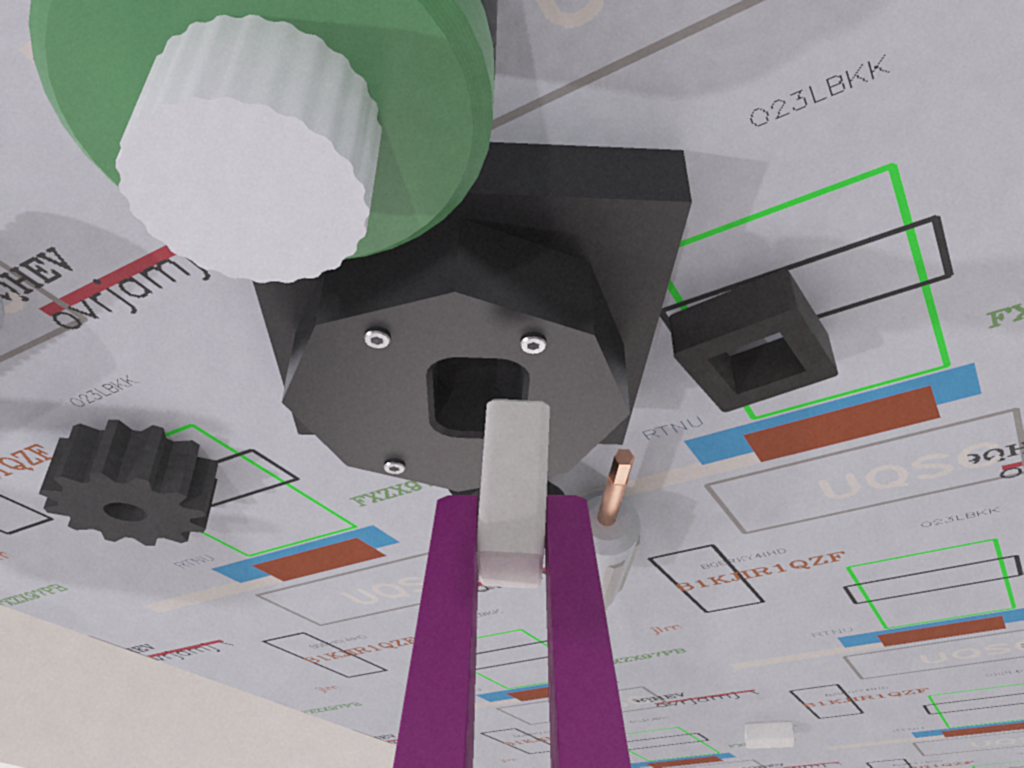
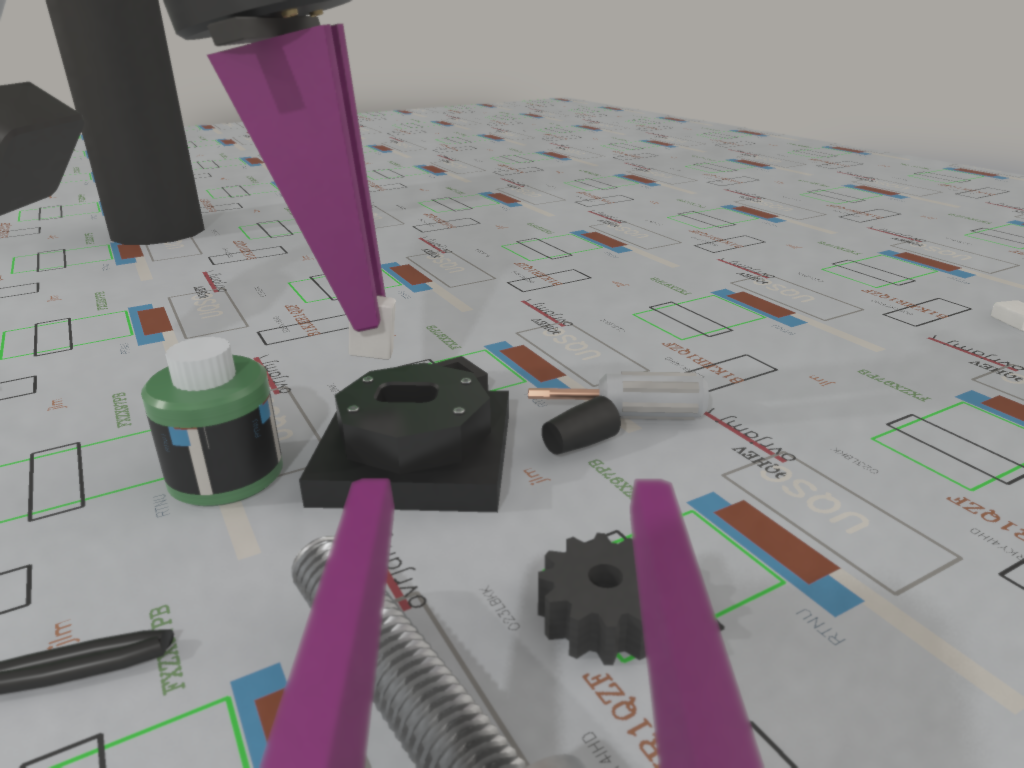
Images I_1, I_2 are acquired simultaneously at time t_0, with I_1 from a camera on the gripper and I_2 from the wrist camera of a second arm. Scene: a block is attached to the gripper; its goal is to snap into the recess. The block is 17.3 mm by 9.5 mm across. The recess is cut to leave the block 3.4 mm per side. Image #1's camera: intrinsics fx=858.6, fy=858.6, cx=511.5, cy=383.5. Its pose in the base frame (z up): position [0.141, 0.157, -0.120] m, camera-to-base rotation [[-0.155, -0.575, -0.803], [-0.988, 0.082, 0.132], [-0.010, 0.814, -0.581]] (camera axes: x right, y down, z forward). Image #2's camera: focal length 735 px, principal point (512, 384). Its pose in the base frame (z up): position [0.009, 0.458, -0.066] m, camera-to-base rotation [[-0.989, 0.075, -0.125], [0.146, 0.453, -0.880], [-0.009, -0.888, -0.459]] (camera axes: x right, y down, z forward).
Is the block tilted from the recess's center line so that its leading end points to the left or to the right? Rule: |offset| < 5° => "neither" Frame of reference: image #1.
neither

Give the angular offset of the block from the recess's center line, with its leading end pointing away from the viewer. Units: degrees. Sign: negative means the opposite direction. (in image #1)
-8

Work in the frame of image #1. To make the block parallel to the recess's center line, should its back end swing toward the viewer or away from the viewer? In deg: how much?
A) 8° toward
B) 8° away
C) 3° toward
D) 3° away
A

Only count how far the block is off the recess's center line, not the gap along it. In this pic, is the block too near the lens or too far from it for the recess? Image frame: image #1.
Too near

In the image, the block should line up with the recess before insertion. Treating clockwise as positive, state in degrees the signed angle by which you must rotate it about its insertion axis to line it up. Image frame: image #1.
+3°

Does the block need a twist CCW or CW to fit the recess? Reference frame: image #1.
It needs a 3° twist CW.
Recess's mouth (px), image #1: (477, 400)
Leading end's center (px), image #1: (518, 423)
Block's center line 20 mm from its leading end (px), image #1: (511, 545)
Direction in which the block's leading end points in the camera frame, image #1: [0.06, -0.88, 0.46]
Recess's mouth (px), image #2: (407, 391)
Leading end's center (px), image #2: (371, 353)
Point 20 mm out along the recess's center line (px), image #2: (403, 348)
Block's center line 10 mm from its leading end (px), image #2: (371, 331)
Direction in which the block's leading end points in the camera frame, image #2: [-0.13, 0.86, 0.50]
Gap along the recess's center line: 14.4 mm
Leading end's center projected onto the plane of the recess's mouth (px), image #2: (374, 383)
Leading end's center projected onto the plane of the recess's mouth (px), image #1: (518, 351)

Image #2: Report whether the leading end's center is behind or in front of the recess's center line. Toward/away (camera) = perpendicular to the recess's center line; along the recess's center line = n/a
Behind

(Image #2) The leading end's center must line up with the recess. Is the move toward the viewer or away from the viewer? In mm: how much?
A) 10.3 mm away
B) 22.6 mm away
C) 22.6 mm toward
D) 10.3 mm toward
D
